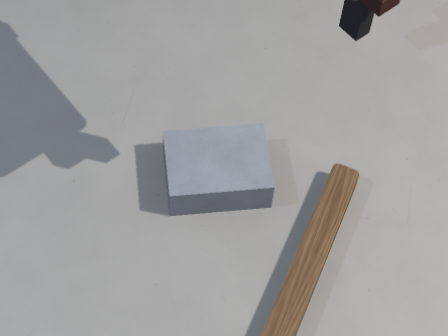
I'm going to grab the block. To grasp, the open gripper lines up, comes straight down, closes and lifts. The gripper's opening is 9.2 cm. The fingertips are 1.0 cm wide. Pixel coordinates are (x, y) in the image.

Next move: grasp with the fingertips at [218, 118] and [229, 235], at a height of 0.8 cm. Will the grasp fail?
No
